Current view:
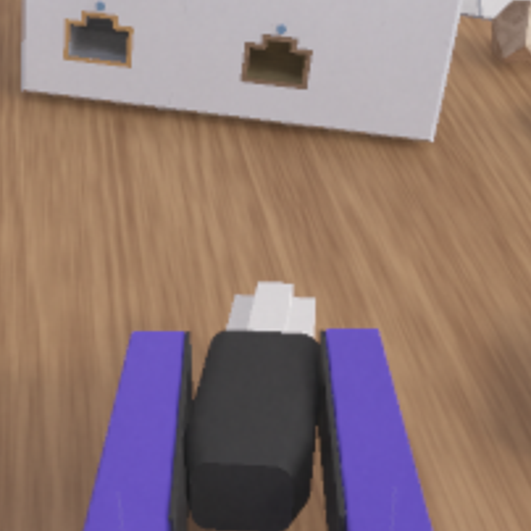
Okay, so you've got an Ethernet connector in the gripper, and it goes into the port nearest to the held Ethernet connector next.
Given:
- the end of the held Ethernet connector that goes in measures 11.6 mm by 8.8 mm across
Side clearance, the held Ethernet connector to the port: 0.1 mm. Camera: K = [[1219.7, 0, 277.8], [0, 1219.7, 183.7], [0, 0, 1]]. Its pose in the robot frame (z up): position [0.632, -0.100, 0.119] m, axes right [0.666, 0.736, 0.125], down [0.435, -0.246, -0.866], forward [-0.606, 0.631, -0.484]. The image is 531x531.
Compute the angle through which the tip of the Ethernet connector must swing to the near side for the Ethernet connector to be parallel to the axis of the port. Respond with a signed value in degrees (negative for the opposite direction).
8

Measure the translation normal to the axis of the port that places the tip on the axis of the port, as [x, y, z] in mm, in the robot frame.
[-1.4, -1.5, -0.1]

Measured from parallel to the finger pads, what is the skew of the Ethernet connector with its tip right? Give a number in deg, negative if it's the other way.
6

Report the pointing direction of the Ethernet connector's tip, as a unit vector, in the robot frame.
[-0.66, 0.74, -0.13]

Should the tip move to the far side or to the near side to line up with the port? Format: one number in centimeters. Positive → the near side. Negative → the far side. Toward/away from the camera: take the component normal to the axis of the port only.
0.0

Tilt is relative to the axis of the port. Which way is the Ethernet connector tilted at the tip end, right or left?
Right

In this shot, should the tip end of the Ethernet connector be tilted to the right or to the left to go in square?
It should be tilted to the left.

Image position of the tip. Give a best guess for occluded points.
(275, 316)

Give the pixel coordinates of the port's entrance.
(276, 65)

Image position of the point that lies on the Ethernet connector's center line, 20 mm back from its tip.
(262, 386)

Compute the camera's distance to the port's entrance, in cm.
25.8 cm

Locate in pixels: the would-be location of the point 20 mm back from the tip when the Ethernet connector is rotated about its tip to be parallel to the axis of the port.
(271, 404)

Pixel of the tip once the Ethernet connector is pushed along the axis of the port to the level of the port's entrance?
(286, 66)
